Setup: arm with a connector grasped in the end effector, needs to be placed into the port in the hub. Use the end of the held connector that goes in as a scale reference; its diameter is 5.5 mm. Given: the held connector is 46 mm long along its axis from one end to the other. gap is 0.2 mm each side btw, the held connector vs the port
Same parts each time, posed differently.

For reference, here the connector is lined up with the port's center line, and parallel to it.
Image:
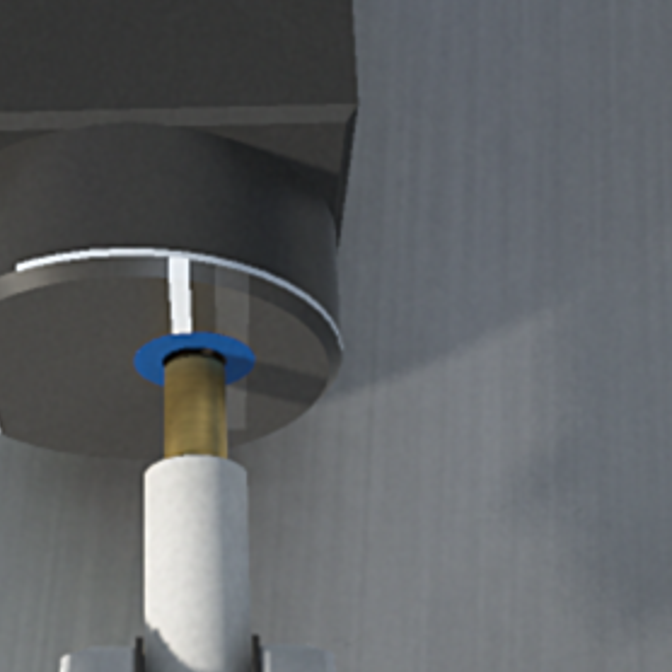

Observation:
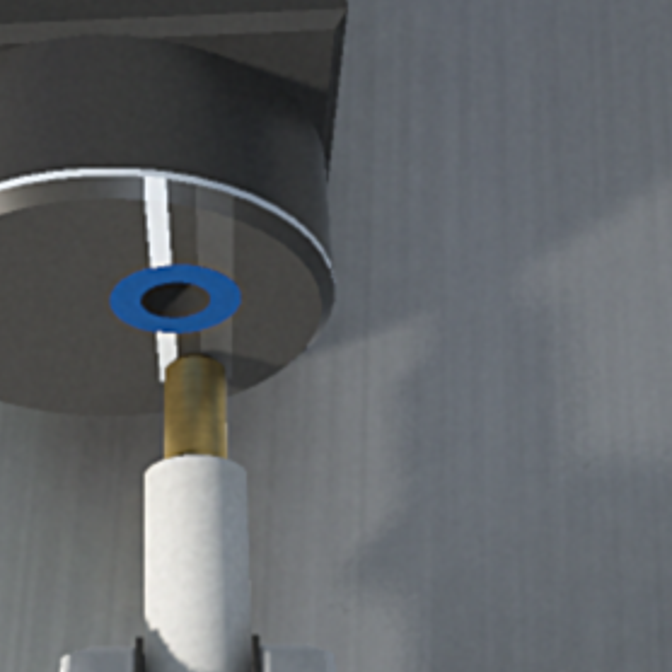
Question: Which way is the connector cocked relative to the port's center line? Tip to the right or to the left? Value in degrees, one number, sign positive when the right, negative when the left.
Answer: 1
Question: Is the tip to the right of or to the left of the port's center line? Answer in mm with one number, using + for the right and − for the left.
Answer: 1.4
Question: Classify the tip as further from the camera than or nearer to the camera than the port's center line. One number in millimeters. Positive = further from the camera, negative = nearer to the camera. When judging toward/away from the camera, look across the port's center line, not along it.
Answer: 10.6
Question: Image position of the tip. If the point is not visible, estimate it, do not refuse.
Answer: x=194, y=363
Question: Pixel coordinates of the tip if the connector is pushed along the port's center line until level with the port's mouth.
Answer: x=194, y=361
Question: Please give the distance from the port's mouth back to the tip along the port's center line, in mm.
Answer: 0.2 mm

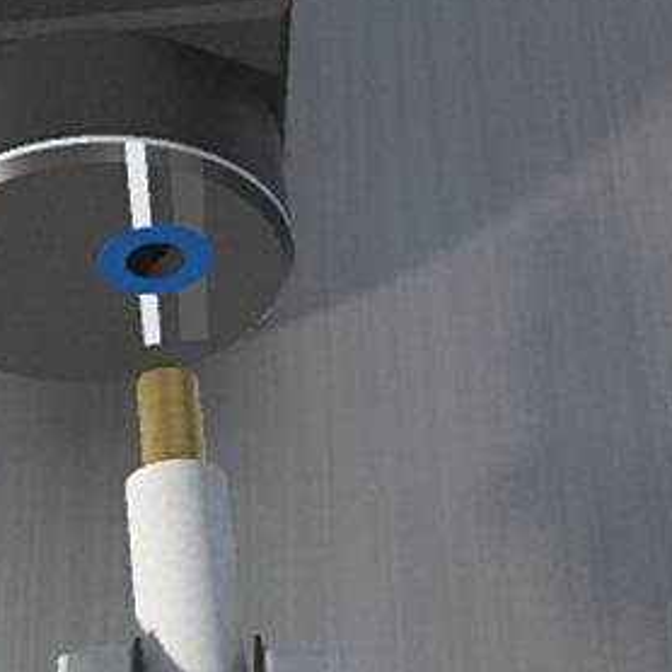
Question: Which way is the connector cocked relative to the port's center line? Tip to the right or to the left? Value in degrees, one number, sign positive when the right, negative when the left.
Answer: 0
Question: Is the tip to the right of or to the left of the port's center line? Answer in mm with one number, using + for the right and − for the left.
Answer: 0.0
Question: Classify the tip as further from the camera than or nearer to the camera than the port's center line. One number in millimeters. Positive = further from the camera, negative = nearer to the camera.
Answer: 0.1
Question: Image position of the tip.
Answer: x=166, y=375
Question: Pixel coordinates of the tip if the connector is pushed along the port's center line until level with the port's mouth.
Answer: x=156, y=261
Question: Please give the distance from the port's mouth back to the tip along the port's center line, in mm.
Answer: 12.5 mm

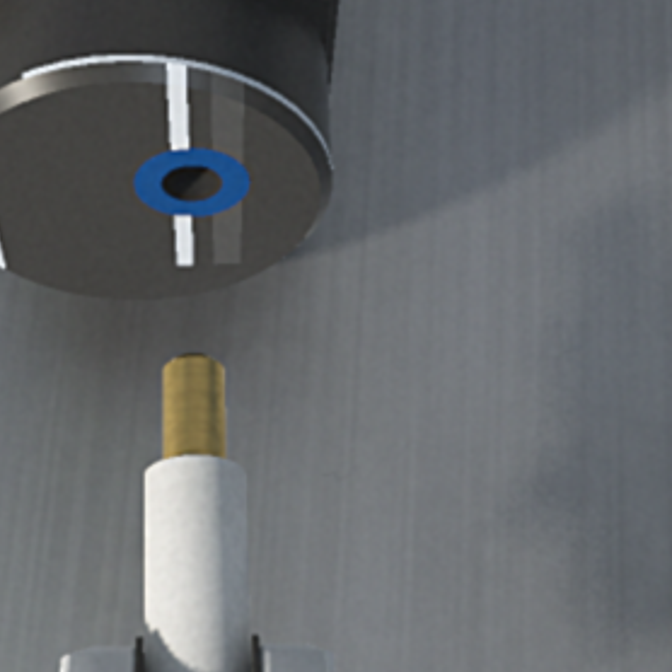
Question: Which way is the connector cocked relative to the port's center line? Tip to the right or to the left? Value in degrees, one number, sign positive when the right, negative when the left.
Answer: 0
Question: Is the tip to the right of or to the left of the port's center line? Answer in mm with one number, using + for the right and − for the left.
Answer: -0.1
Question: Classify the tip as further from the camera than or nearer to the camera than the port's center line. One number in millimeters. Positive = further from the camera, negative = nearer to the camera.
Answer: 0.1
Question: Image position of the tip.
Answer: x=193, y=362
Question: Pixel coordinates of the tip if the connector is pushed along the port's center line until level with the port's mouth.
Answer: x=191, y=184
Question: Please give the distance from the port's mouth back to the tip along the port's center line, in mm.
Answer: 18.7 mm

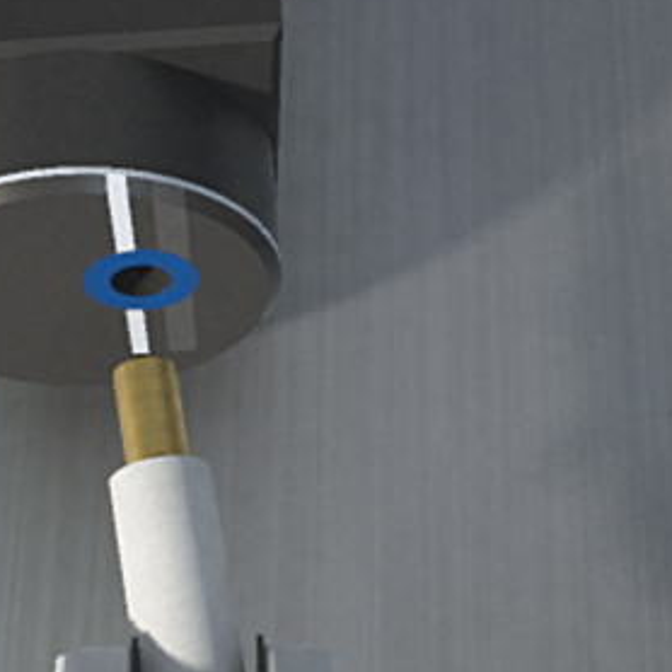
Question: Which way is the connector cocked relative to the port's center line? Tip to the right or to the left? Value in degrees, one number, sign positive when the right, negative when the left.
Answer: -6
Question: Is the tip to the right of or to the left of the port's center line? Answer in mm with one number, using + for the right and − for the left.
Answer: -0.1
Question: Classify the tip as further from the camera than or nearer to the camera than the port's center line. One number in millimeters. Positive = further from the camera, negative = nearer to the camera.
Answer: -3.5
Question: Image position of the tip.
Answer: x=142, y=363
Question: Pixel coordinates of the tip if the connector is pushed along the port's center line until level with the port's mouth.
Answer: x=138, y=260
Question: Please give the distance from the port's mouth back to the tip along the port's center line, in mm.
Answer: 10.4 mm

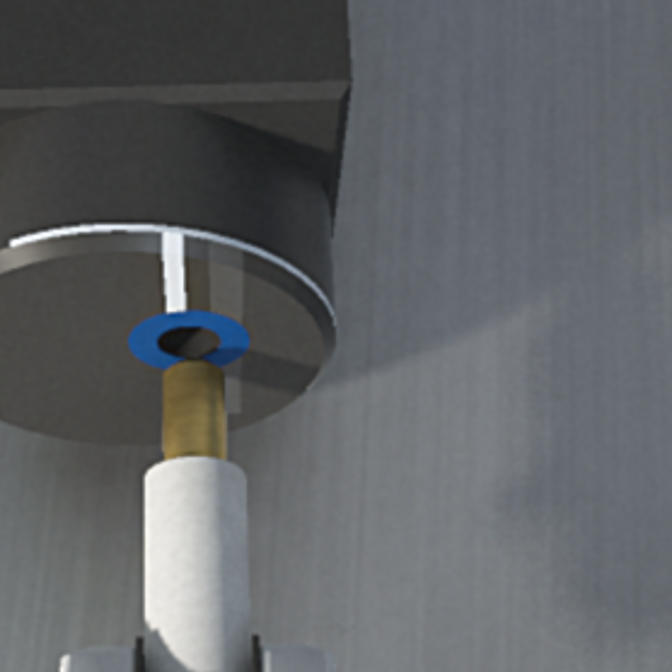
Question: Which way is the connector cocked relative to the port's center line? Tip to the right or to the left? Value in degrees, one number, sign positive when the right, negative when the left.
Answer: 0
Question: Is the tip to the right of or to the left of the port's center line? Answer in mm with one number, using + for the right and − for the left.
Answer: 0.4
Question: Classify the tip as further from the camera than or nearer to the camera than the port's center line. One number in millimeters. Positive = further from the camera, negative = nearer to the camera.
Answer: 1.8
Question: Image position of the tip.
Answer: x=193, y=368
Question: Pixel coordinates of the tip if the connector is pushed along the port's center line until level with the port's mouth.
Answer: x=193, y=351
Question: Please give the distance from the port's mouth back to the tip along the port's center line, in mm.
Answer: 1.7 mm

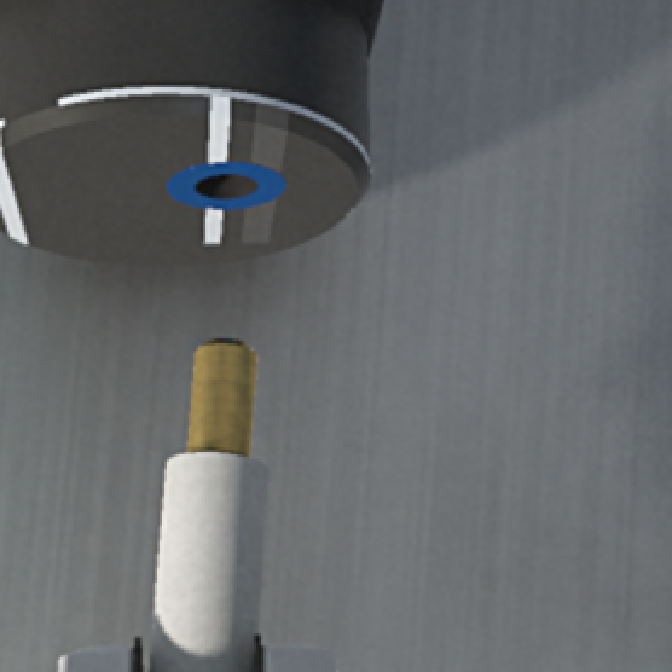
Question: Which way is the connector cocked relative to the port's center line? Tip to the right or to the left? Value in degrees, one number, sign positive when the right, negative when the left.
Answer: 5
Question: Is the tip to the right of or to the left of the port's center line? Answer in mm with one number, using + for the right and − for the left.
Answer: -0.1
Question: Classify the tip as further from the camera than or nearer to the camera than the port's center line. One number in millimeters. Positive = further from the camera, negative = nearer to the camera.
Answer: -3.7
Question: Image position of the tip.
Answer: x=227, y=346
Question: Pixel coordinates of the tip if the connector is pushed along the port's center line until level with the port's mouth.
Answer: x=225, y=170
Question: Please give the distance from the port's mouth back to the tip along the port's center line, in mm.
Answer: 16.1 mm

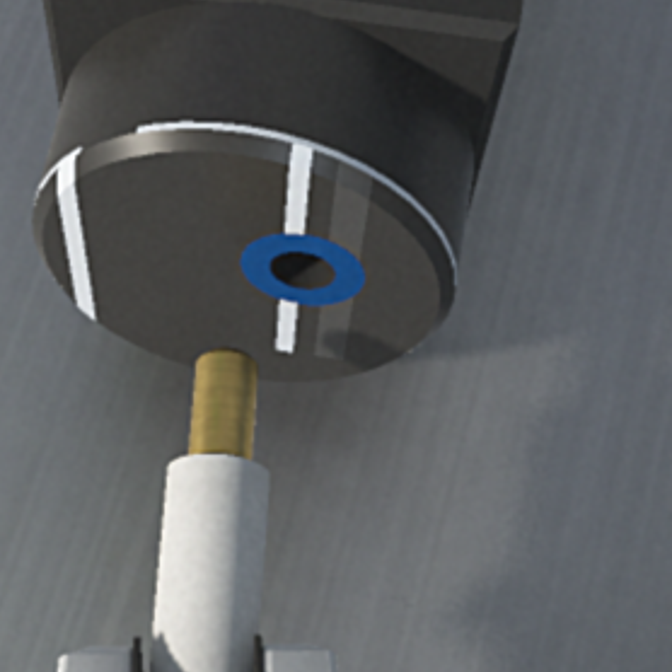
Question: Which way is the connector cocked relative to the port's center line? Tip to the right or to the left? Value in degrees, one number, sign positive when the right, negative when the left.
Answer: -7
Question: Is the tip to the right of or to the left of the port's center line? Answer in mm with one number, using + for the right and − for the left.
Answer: -4.9
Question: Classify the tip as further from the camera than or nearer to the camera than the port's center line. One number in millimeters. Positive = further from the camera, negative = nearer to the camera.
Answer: 5.4
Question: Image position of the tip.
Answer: x=228, y=356
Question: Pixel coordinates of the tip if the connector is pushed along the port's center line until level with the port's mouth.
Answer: x=241, y=292
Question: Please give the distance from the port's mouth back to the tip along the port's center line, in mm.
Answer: 6.7 mm
